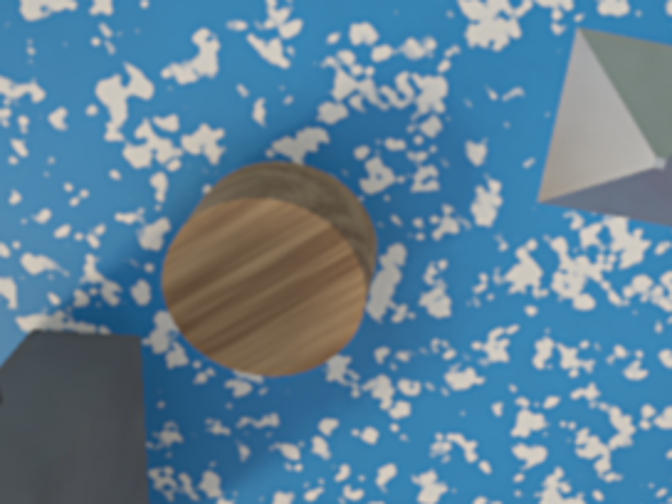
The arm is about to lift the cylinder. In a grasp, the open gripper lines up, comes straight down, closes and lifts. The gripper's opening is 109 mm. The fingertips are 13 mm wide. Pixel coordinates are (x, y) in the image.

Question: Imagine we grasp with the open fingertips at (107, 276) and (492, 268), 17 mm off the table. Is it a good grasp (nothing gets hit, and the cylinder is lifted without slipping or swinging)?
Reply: Yes.
